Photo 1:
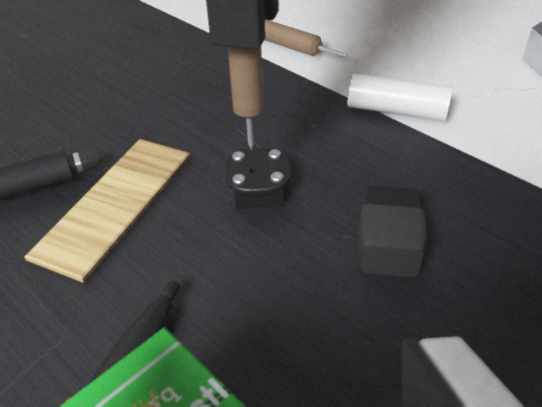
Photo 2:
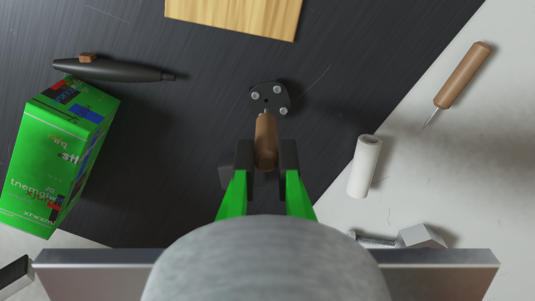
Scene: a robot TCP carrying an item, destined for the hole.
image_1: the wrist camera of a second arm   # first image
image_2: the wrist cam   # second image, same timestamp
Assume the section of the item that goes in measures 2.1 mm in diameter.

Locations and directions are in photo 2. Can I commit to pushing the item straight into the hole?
Yes. It's lined up and straight, so slide it straight in.

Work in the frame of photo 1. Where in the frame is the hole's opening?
[252, 170]

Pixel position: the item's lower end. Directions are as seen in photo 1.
[251, 149]

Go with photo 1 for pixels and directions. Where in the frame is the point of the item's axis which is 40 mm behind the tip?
[244, 49]

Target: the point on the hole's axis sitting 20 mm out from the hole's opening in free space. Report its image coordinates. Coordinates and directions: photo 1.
[249, 127]

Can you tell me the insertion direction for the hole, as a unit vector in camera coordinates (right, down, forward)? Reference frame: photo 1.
[0.03, 0.72, 0.70]

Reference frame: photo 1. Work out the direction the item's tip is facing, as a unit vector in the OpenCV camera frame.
[0.03, 0.72, 0.70]

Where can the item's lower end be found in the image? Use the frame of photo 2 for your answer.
[266, 107]

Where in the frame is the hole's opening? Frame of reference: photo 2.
[266, 100]

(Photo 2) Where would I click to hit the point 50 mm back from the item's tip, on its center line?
[266, 155]

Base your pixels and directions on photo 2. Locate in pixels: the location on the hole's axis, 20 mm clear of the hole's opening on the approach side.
[266, 115]

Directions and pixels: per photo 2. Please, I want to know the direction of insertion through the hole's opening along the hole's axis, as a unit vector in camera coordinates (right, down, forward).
[0.00, -0.51, 0.86]

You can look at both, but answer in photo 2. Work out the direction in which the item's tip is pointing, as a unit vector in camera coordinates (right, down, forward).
[0.00, -0.51, 0.86]

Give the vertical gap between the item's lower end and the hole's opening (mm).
10.1 mm

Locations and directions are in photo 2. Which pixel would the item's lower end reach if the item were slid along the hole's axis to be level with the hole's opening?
[266, 100]

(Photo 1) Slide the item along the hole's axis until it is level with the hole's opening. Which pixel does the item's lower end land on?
[252, 170]
